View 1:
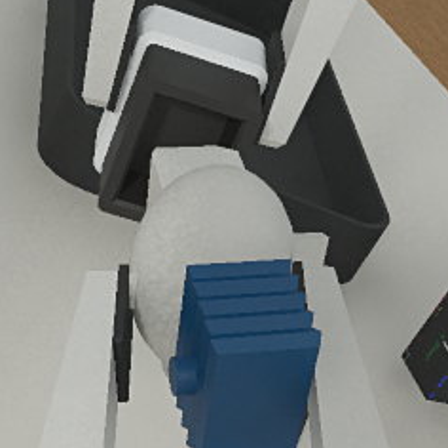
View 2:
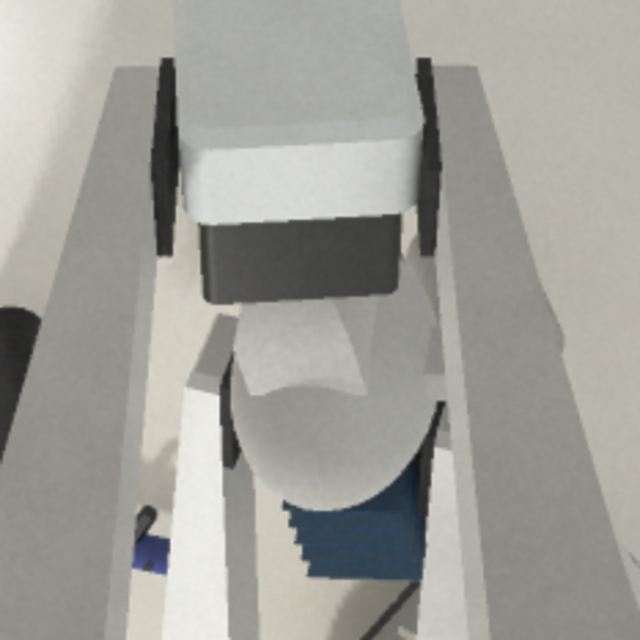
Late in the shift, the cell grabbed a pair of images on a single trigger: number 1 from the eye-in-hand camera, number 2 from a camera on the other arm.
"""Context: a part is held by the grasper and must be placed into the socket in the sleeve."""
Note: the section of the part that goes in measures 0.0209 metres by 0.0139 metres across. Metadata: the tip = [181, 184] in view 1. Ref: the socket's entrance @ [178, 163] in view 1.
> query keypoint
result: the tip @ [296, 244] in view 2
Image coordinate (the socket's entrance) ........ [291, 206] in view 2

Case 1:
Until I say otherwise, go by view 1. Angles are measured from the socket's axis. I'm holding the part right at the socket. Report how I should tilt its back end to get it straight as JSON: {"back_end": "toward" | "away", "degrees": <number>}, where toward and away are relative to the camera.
{"back_end": "toward", "degrees": 3}
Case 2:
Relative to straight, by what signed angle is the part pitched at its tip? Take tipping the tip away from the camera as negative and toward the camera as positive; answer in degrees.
+3°
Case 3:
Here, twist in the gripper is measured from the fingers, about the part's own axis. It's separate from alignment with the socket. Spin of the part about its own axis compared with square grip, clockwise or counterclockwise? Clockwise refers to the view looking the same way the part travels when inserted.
clockwise
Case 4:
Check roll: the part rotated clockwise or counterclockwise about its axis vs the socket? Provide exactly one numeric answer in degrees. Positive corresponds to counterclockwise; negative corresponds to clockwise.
14
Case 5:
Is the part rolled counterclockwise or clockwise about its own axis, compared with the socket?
counterclockwise
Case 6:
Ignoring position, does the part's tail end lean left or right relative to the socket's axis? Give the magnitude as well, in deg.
right, 12°
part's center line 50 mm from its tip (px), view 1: [255, 405]
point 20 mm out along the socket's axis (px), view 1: [177, 233]
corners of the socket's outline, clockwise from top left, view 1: [157, 96], [242, 123], [197, 225], [116, 201]
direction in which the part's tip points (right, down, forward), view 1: [-0.21, -0.64, 0.73]
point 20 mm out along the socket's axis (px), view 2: [291, 326]
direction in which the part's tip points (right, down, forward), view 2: [-0.22, -0.73, -0.64]
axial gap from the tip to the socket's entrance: 0.61 cm
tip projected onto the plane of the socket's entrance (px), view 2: [296, 206]
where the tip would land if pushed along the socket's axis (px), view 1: [181, 164]
